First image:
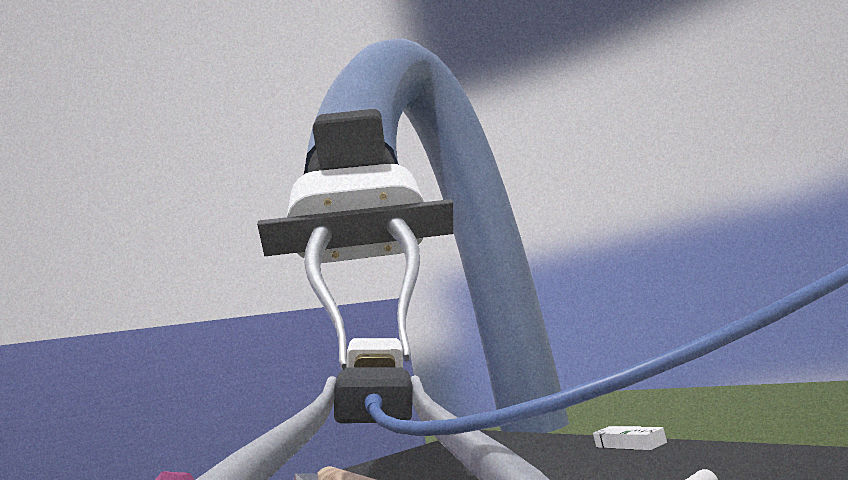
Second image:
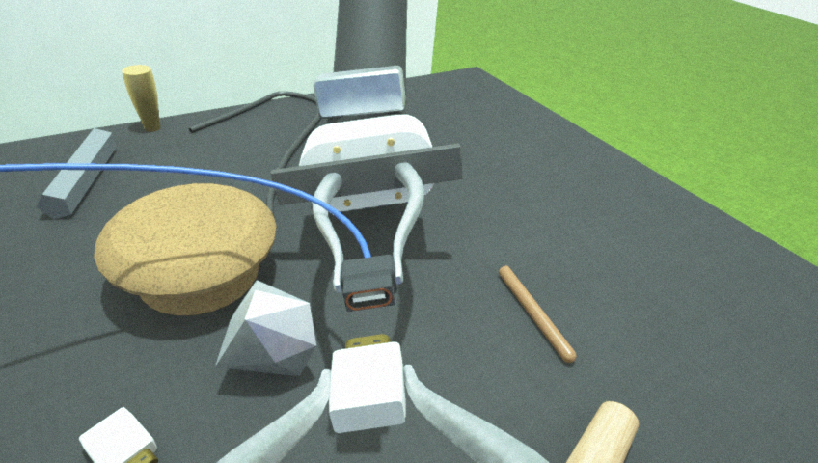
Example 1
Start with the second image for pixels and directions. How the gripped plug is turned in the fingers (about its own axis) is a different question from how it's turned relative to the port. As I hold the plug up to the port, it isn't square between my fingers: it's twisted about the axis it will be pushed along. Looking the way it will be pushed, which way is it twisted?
Counterclockwise
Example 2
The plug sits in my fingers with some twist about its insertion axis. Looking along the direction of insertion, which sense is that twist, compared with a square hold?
Counterclockwise
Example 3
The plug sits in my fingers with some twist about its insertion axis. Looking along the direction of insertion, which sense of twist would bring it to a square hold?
Clockwise
